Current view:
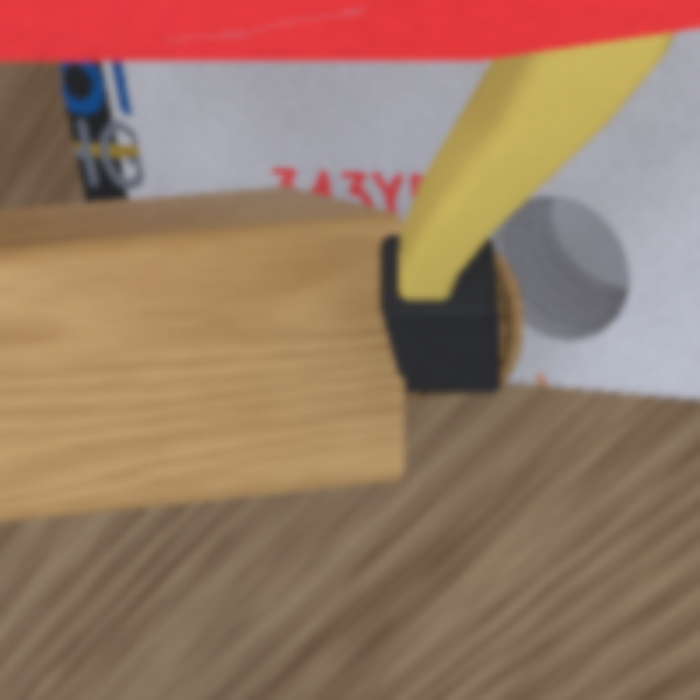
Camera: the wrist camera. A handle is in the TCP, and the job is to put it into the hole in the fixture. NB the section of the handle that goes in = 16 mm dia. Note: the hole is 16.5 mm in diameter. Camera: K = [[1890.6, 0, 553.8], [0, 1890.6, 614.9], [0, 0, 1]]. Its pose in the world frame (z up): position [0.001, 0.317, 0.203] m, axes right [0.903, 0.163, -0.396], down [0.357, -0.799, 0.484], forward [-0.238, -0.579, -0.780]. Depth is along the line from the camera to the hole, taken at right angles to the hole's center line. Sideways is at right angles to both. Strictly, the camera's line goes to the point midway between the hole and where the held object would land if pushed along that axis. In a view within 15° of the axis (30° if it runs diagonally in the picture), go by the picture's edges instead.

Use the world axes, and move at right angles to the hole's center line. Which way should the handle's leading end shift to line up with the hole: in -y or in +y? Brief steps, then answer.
Move down in the image ≈ 1.3 mm, along [0.82, -0.58, 0.00]
Move away from the camera ≈ -2.7 mm, along [-0.58, -0.82, 0.00]
y: 1.3 × -0.58 + -2.7 × -0.82 = 1.5 mm
So: +y
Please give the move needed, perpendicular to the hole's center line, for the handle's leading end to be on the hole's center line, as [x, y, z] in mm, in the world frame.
[2.6, 1.4, 0.0]
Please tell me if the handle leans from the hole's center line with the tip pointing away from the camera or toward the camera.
toward
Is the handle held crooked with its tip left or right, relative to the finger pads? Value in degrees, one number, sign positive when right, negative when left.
55
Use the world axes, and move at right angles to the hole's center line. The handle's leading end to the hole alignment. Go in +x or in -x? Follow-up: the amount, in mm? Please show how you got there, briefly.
Move down in the image ≈ 1.3 mm, along [0.82, -0.58, 0.00]
Move away from the camera ≈ -2.7 mm, along [-0.58, -0.82, 0.00]
x: 1.3 × 0.82 + -2.7 × -0.58 = 2.6 mm
So: +x, 2.6 mm
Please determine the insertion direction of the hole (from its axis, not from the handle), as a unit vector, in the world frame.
[0.00, 0.00, -1.00]
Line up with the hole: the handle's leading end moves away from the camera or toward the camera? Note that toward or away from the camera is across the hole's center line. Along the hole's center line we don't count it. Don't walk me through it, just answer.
toward
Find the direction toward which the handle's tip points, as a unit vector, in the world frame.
[0.55, -0.05, -0.83]
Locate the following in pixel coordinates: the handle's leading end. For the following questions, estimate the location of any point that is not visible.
(485, 316)
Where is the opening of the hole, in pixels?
(558, 269)
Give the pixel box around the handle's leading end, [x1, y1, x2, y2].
[448, 245, 523, 385]
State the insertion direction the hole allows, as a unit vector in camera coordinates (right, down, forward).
[0.40, -0.48, 0.78]
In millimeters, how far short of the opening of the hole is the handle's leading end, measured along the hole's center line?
12.9 mm
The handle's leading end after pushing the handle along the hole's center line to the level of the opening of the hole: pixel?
(535, 273)
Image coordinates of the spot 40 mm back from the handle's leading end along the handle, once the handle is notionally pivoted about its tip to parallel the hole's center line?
(291, 480)
